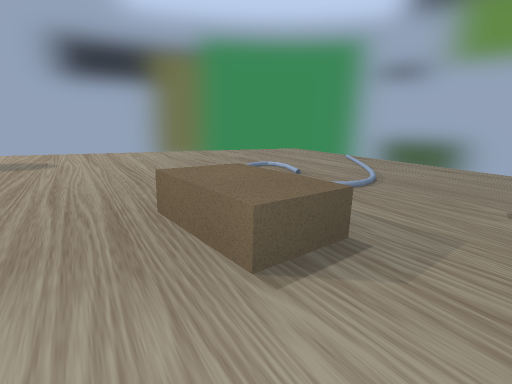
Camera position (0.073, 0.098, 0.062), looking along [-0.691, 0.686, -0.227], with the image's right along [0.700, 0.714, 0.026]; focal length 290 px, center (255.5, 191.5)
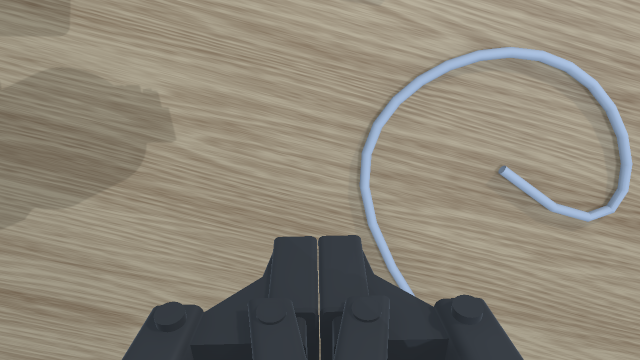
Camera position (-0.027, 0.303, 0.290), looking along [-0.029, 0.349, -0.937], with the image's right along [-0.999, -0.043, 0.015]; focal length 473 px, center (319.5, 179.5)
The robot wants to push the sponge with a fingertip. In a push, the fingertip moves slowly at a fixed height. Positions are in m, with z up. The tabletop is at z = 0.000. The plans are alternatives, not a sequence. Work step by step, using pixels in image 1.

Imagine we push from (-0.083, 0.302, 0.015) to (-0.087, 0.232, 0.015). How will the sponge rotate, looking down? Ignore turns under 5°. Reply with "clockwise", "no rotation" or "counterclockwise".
Center of mass: (243, 200)
Path: (295, 179) to (231, 189)
Looking along the push, its line passes 0.032 m right of the center of mass.
Pushing on the right turns it counterclockwise.
Answer: counterclockwise

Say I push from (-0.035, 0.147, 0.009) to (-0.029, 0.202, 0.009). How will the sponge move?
Center of mass: (243, 200)
Path: (154, 251) to (258, 225)
Looking along the push, its line passes 0.028 m right of the center of mass.
Pushing on the right turns it counterclockwise.
Answer: It slides, and turns counterclockwise by about 20° (seen from above).

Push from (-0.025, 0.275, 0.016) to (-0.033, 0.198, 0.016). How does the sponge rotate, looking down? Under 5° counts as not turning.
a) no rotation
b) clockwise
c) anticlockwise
Center of mass: (243, 200)
Path: (337, 194) to (248, 213)
Looking along the push, its line passes 0.025 m left of the center of mass.
Pushing on the left turns it clockwise.
Answer: b
